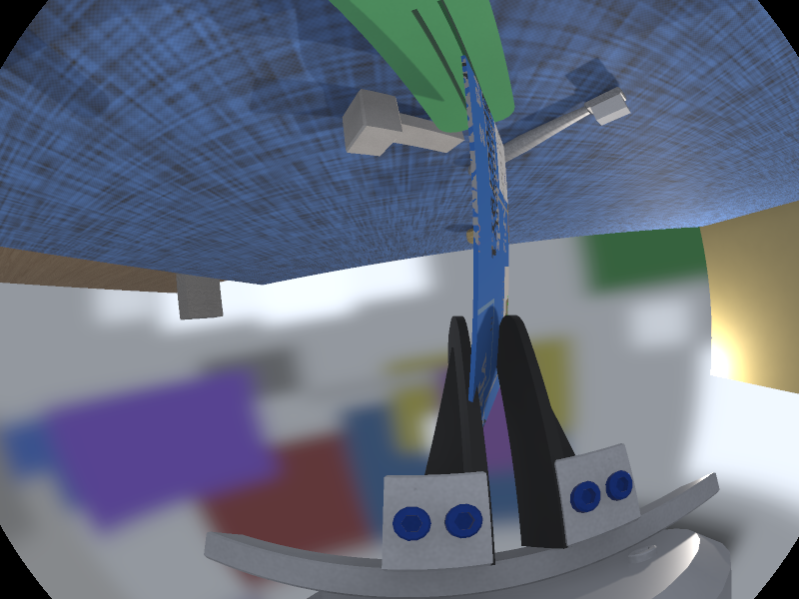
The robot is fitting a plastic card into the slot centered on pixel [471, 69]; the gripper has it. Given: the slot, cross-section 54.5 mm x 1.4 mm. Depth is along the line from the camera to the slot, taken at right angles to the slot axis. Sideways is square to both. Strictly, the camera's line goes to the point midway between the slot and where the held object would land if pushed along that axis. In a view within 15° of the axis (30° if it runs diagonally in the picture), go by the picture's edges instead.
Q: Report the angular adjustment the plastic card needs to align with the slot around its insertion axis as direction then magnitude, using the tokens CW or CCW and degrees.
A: CW 2

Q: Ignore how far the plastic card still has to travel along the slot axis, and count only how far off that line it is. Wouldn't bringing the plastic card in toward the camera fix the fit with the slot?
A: Yes

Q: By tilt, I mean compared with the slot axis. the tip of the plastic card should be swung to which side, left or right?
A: left

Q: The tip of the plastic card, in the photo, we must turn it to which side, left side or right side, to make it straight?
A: left

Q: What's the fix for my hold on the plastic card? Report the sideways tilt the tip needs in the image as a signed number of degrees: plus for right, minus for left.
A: -11°

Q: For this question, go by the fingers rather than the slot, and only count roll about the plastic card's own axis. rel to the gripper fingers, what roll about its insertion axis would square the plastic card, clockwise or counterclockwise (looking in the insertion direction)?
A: clockwise

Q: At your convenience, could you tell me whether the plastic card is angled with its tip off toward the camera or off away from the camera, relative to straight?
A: Toward

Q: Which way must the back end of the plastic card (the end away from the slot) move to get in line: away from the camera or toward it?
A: Toward it
